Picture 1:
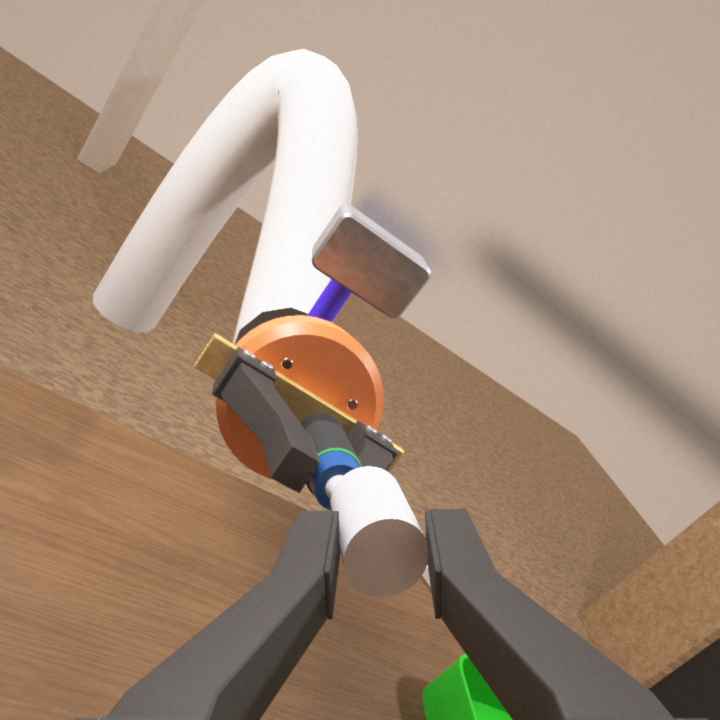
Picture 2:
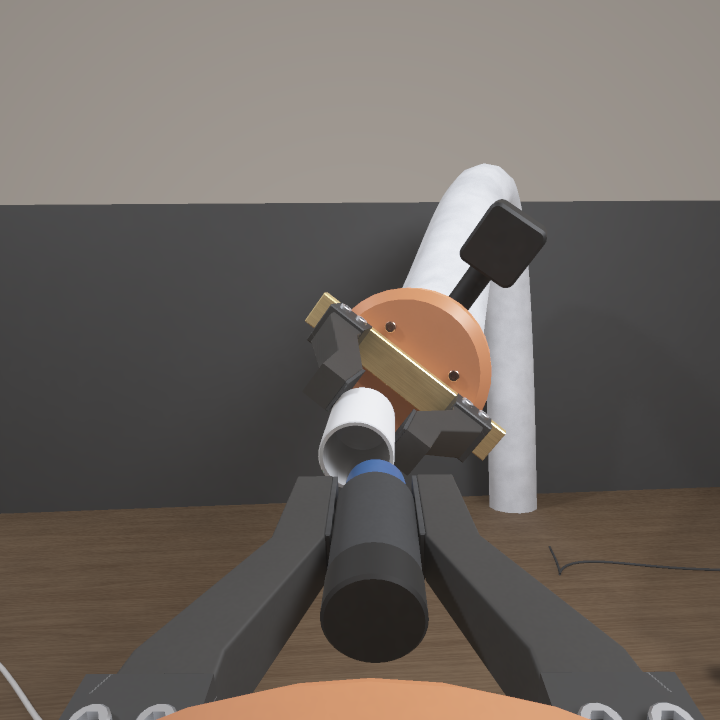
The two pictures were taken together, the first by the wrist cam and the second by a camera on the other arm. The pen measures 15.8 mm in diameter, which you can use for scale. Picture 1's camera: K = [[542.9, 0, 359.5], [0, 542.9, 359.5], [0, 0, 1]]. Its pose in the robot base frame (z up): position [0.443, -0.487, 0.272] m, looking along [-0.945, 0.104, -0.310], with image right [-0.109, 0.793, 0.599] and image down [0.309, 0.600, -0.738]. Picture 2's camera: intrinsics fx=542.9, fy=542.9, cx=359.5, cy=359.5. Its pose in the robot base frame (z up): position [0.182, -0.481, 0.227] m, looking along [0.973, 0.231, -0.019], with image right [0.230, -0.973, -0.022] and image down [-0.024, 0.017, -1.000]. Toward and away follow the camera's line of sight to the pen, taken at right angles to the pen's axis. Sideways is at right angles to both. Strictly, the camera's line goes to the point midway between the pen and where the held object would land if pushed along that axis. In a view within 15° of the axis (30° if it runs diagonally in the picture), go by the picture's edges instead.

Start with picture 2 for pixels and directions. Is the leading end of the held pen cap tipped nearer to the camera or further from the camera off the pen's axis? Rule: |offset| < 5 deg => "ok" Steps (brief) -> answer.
Leading end at (356,457)
20 mm back along its center line: (361,427)
If it were straight, that would be at (358,425)
The difference has a component of 2.3 px further from the camera
At about 3.2 px/mm, that's 2.3 / 3.2 = 0.7 mm
Its tail end leans asin(0.7 / 20) = 2° that way, so its leading end points nearer to the camera
Answer: ok
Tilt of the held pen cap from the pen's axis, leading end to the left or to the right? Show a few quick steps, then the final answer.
Leading end at (356,457)
20 mm back along its center line: (361,427)
If it were straight, that would be at (358,425)
The difference has a component of 2.2 px to the right
At about 3.47 px/mm, that's 2.2 / 3.47 = 0.6 mm
Its tail end leans asin(0.6 / 20) = 2° that way, so its leading end points to the left
Answer: left
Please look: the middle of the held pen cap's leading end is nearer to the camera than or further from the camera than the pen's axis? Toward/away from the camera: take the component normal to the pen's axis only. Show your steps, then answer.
Picture 2: leading end at (356,457), pen at (375,474)
Picture 1: leading end at (365,499), pen at (342,496)
Let g be the gap along the axis, d the offset away from picture 2's camera, and s the offset to the right in picture 2
s ≈ -5.2 mm
In picture 2 it looks 4.2 mm out along the axis: 0.48 g - 0.88 d - 0.03 s = 4.2
In picture 1 it looks 3.0 mm out along the axis: 0.47 g + 0.57 d - 0.67 s = 3.0
Solving: g = 2.7 mm, d = -3.1 mm
Answer: nearer
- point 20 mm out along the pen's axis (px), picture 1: (356,534)
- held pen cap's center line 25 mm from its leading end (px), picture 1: (384,550)
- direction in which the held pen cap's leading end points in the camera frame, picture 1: [-0.16, -0.22, 0.96]
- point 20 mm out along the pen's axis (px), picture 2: (376,440)
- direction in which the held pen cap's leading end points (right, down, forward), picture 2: [-0.06, 0.25, -0.97]
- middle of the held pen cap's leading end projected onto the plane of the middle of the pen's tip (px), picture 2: (355,462)
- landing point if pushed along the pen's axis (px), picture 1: (363,494)
